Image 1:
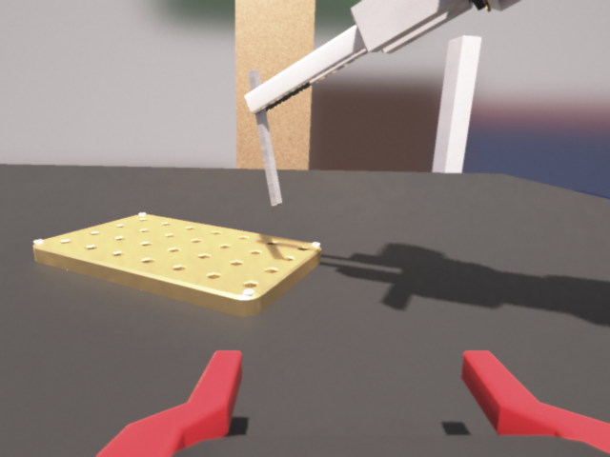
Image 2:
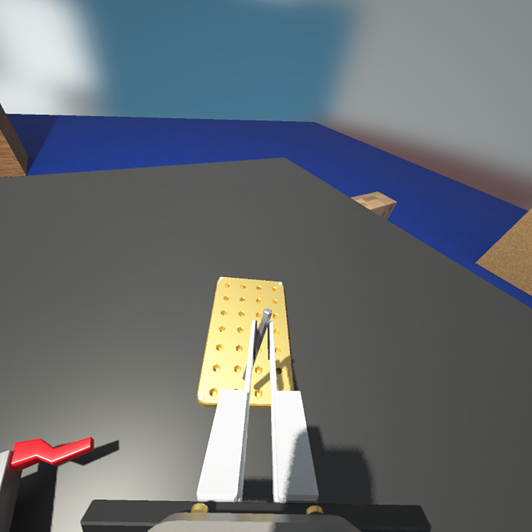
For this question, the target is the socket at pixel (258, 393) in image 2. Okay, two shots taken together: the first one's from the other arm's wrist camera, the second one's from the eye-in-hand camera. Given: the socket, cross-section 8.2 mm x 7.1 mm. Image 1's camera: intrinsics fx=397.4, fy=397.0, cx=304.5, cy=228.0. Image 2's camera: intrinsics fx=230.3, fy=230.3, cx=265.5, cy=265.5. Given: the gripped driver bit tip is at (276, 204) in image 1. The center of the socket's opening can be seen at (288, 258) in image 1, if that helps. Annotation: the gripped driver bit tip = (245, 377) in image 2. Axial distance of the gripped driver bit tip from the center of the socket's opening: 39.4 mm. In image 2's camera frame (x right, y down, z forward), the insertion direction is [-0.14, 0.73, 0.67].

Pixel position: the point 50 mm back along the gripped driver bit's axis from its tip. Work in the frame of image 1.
(262, 121)

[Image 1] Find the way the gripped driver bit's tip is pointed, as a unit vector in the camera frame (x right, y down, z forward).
[0.17, 0.98, 0.03]

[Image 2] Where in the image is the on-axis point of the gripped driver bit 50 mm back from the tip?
(258, 337)

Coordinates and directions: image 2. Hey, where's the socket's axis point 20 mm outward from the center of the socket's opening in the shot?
(260, 386)

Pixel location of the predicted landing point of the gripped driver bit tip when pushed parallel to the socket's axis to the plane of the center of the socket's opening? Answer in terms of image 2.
(242, 392)

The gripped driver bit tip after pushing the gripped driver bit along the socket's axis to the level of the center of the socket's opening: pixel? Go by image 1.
(275, 266)

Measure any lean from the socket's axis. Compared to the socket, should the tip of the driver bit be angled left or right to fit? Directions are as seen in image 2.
Right.

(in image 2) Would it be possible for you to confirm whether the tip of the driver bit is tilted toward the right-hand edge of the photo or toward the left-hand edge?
It is tilted toward the left-hand edge.

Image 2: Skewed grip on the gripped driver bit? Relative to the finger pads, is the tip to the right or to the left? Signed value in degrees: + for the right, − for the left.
-14

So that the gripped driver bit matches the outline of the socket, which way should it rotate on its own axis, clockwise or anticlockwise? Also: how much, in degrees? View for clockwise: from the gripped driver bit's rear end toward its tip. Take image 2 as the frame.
Unclear from this view: probably between 23° clockwise and 6° anticlockwise. I'd look again from closer, or from another side.

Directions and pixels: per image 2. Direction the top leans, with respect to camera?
Away from the camera.

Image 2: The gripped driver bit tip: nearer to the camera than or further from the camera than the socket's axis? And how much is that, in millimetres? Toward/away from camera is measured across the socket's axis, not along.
Nearer, 4.3 mm

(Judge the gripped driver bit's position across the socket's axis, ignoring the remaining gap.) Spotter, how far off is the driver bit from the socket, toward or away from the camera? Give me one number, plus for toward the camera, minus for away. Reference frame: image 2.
+4.3 mm

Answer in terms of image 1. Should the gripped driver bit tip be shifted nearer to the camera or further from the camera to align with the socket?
Further

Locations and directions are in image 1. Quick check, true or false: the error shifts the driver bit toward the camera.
True
